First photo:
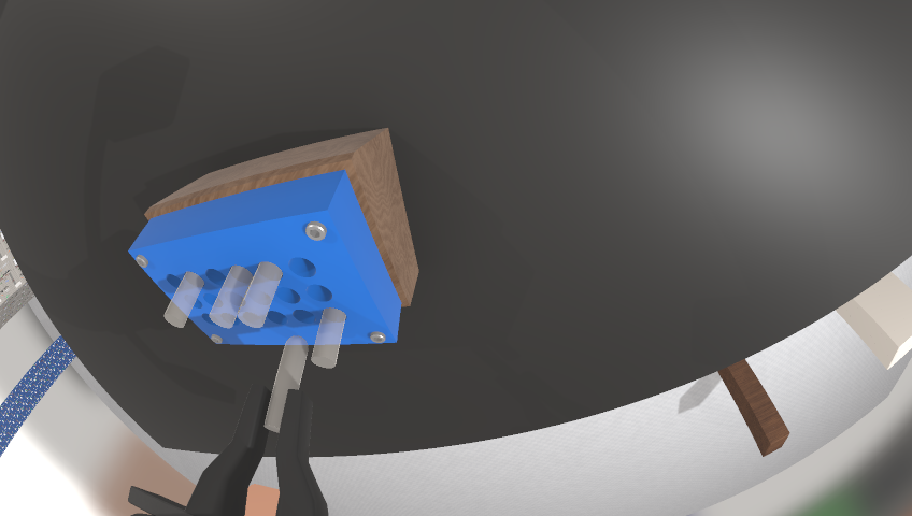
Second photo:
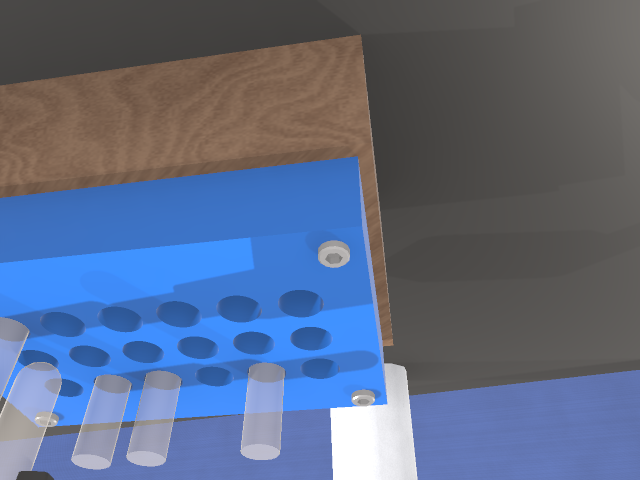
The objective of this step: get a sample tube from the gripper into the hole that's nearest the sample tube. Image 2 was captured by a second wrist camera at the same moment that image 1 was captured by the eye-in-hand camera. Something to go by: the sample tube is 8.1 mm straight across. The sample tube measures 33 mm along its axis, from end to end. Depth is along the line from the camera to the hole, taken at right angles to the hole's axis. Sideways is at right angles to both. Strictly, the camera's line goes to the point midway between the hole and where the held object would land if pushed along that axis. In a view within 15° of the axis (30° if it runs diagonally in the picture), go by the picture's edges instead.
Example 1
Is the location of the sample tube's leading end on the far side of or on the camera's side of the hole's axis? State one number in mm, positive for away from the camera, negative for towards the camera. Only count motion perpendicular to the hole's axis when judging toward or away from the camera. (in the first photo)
-1
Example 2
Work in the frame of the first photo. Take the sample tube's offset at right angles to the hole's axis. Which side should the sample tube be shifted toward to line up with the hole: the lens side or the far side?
the far side
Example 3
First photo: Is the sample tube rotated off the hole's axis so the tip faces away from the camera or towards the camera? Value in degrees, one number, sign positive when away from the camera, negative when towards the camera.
0
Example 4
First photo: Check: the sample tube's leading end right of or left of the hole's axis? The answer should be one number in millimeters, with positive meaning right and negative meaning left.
0
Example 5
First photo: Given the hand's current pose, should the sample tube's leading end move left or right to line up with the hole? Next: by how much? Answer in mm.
0 mm
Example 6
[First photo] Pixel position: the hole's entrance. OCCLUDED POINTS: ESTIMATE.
[304, 316]
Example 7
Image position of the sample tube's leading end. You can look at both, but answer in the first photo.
[299, 337]
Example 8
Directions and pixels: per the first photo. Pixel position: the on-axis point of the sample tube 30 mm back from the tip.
[278, 420]
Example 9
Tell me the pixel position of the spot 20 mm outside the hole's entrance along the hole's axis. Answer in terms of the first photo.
[290, 366]
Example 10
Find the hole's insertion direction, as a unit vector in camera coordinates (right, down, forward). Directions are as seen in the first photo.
[0.01, -0.73, 0.69]
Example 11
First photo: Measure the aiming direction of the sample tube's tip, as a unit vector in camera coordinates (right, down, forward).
[0.01, -0.73, 0.69]
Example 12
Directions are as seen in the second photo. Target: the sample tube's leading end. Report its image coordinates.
[45, 365]
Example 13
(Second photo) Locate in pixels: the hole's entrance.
[63, 324]
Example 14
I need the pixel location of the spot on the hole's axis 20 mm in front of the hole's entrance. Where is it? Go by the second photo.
[27, 417]
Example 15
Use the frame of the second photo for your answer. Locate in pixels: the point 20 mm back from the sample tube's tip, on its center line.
[5, 469]
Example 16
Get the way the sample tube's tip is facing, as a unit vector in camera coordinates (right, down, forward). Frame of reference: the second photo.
[0.01, -0.73, 0.69]
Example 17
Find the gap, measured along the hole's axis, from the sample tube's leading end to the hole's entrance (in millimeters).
9 mm
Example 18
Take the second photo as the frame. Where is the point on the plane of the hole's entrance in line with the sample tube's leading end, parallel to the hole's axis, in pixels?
[60, 326]
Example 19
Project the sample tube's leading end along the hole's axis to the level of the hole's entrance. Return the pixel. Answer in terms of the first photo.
[305, 315]
